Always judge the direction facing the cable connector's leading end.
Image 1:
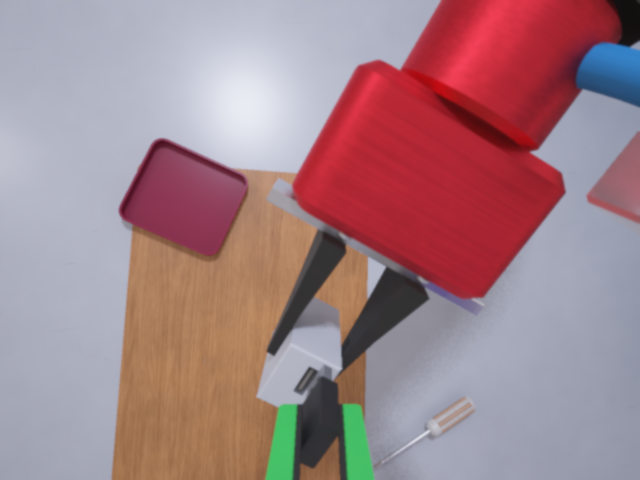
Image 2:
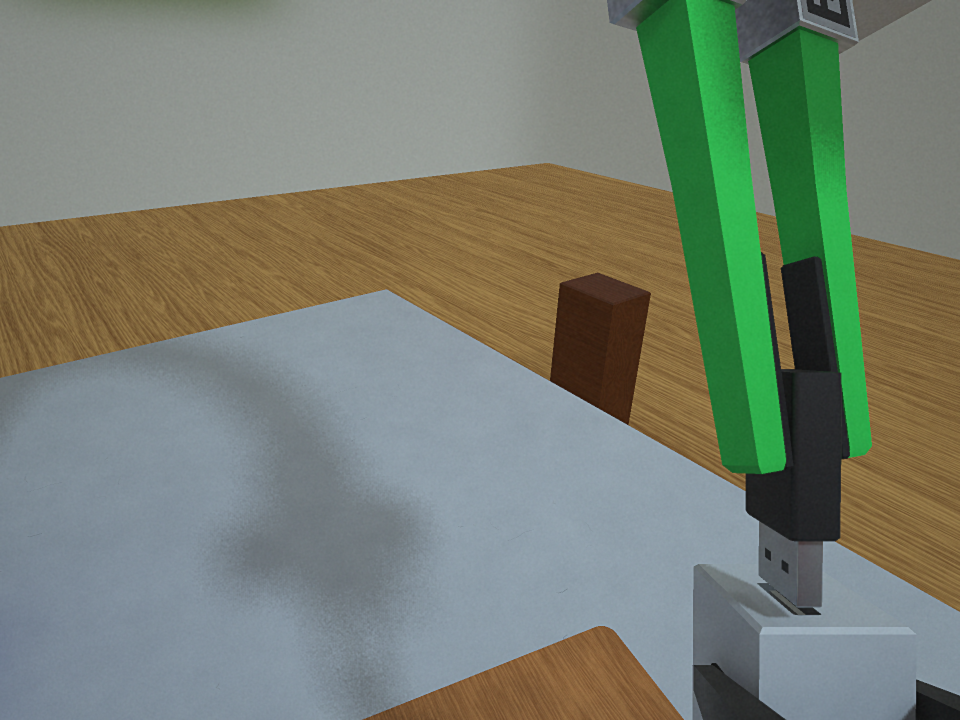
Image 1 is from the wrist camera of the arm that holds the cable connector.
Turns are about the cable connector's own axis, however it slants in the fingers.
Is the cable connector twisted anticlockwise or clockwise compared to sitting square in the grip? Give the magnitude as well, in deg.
anticlockwise, 30°
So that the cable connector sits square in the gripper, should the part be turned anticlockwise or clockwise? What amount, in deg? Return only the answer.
clockwise, 30°
